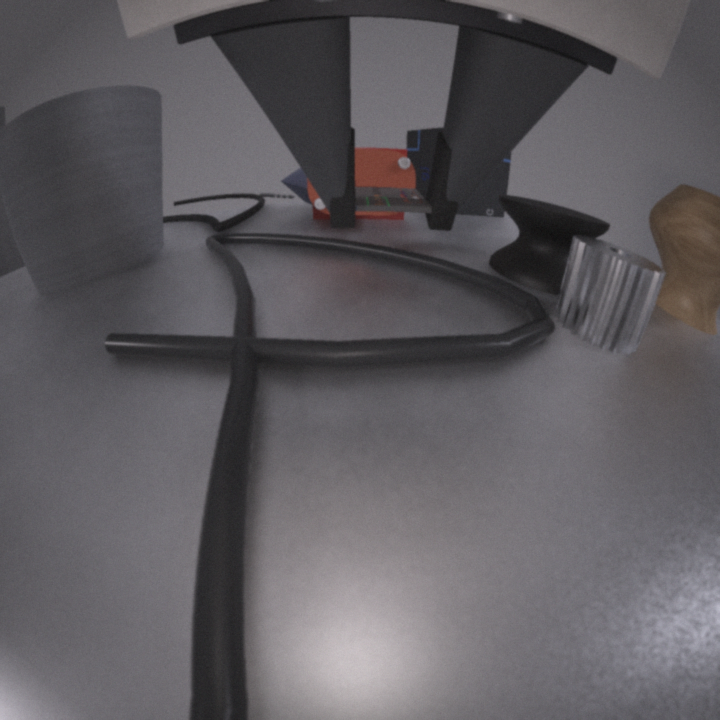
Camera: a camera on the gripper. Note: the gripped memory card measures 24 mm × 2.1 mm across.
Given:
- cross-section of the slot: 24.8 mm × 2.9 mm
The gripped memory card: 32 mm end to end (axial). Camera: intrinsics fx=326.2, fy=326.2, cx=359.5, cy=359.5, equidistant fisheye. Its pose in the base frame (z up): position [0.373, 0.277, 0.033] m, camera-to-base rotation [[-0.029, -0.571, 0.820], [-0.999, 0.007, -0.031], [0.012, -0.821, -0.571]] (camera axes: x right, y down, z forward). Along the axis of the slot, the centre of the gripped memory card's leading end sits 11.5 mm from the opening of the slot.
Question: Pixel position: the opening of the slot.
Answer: [368, 189]
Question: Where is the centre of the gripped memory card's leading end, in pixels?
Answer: [385, 189]
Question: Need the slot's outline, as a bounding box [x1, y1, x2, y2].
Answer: [339, 186, 396, 193]
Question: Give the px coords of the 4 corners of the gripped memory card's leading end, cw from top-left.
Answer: [355, 187], [415, 188], [415, 193], [355, 192]
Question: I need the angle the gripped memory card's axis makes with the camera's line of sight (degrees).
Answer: 11.8
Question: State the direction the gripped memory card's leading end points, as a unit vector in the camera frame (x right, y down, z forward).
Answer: [-0.01, -0.65, 0.76]
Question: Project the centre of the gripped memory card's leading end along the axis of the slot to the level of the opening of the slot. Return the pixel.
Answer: [382, 187]
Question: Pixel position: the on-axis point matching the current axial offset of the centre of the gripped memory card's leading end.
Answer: [369, 192]
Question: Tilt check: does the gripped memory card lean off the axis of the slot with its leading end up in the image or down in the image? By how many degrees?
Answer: 5.8° up
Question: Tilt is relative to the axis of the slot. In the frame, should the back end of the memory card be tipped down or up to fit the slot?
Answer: up
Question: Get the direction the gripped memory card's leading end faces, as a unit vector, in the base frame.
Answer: [0.99, -0.01, 0.10]
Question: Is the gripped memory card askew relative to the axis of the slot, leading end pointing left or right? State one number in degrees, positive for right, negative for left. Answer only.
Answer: 0.9
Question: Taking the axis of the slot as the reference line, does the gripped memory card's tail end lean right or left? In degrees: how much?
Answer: 0.9° left
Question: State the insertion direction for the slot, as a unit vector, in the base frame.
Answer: [1.00, 0.00, 0.00]
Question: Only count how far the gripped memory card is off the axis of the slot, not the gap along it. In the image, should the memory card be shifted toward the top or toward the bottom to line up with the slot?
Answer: Toward the bottom
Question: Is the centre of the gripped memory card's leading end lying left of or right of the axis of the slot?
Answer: right
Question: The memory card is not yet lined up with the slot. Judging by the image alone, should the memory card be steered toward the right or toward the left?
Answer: Toward the left
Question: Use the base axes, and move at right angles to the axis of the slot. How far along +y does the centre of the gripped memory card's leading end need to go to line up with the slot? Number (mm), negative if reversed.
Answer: 6.2
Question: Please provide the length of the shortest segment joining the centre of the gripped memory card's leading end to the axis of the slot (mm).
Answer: 6.3
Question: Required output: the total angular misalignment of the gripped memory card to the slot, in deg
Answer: 5.9
